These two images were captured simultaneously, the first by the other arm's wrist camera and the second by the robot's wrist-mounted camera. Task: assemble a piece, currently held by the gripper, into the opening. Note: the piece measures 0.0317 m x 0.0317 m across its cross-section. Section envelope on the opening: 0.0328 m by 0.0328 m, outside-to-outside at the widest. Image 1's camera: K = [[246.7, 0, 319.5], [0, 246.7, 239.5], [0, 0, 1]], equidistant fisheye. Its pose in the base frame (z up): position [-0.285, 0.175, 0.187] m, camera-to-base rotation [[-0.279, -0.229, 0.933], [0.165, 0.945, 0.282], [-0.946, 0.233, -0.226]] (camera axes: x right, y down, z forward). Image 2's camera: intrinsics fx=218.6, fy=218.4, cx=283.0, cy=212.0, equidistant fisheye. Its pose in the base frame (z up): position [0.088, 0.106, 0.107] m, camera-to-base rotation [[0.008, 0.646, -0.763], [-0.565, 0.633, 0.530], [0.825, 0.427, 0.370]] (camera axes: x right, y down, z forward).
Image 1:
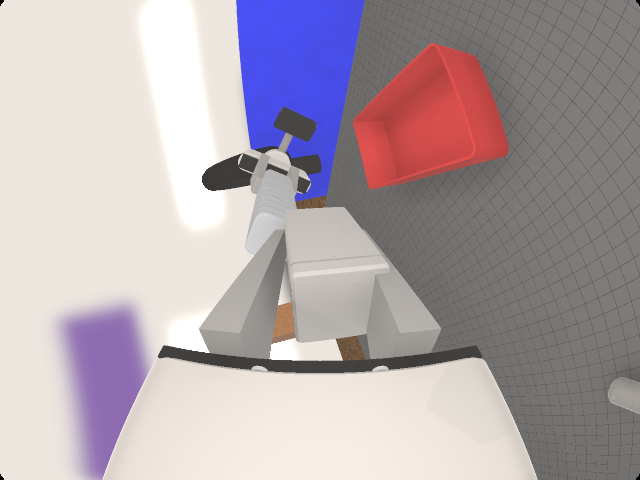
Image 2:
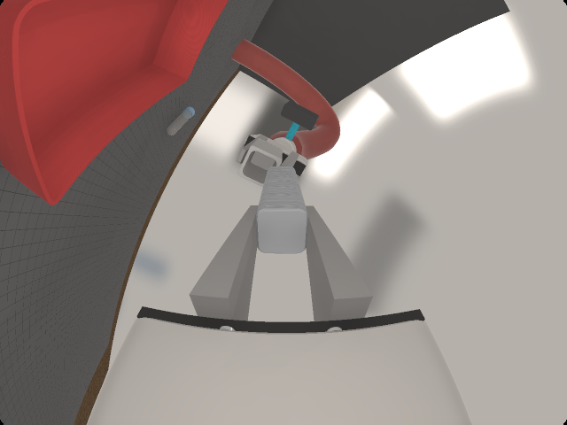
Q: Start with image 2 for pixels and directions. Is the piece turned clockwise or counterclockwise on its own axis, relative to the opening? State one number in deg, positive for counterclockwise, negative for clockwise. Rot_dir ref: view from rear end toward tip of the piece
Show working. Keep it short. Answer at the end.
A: Across its tip, its midline runs from (268, 179) to (294, 179)
Matched to the opening, that would run from (269, 173) to (292, 185)
So it's rolled about 27° counterclockwise
Answer: 27
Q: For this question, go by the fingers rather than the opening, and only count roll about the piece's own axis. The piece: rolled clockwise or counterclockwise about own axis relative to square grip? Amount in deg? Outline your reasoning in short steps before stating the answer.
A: Across its tip, its midline runs from (268, 179) to (294, 179)
Square in the fingers, that would run from (268, 179) to (294, 179)
So it's rolled about 0°
Answer: 0 degrees
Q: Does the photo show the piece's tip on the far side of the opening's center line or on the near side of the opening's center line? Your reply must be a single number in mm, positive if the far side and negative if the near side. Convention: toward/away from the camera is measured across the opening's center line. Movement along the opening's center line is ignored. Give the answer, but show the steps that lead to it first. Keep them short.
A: Image 2: tip at (281, 179), opening at (259, 167)
Image 1: tip at (272, 240), opening at (315, 236)
Let g be the gap along the axis, d the offset away from image 2's camera, and s the offset to the right in image 2
s ≈ 27.3 mm
In image 2 it looks 3.0 mm out along the axis: 0.27 g + 0.94 d - 0.19 s = 3.0
In image 1 it looks 7.2 mm out along the axis: 0.45 g - 0.76 d + 0.47 s = 7.2
Solving: g = 1.5 mm, d = 8.3 mm
Answer: 8.3
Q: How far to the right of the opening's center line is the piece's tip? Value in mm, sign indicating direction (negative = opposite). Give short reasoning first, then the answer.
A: Tip at (281, 179), opening at (259, 167)
Gap along the axis ≈ 1.6 mm
Pushed straight in, it lands at (281, 179)
Its miss has a component of 23.8 px right
Scale that way ≈ 0.87 px/mm
Offset = 23.8 / 0.87 = 27.4 mm
Answer: 27.4
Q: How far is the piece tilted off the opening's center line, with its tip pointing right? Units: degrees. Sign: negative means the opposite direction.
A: 0
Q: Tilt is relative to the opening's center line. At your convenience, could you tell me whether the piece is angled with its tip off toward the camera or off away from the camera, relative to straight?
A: Away
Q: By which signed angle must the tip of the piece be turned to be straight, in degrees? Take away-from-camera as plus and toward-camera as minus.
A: -3°
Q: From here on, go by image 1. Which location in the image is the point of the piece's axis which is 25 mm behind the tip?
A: (272, 224)
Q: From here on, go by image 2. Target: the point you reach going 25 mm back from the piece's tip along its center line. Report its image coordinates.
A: (281, 185)
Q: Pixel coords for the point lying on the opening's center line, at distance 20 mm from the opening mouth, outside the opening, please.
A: (257, 172)
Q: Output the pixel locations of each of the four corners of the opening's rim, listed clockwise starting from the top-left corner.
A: (252, 148), (278, 161), (266, 185), (240, 173)
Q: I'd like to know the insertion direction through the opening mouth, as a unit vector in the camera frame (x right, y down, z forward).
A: [0.00, -0.44, 0.90]
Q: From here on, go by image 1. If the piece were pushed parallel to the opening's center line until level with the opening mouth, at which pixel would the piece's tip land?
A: (272, 241)
